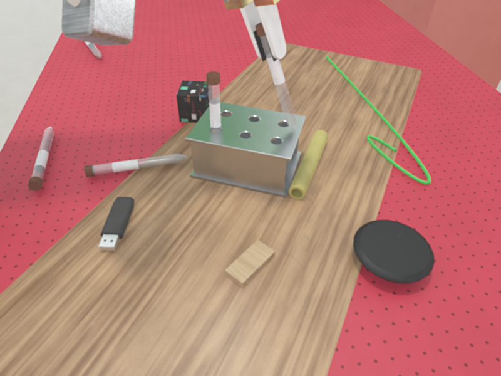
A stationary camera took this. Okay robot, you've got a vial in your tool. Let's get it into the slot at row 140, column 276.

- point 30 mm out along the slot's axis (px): [278, 110]
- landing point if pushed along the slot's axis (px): [293, 130]
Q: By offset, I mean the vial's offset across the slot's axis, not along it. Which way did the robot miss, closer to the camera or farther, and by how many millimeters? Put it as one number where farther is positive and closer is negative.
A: +17.2 mm
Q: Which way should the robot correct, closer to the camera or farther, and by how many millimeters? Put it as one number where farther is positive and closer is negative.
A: -17.2 mm
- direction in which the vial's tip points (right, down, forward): [0.32, 0.72, 0.61]
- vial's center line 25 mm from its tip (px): [286, 104]
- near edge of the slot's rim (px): [275, 144]
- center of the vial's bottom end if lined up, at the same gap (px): [276, 138]
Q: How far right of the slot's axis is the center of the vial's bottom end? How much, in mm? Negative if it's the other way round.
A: 14.1
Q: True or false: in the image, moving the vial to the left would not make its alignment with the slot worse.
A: True
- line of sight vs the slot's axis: 54°
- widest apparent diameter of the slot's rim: 12 px
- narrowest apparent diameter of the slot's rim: 7 px
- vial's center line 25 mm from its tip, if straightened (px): [296, 103]
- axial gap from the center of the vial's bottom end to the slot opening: 2.0 mm
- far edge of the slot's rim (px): [276, 137]
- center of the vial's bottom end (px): [293, 128]
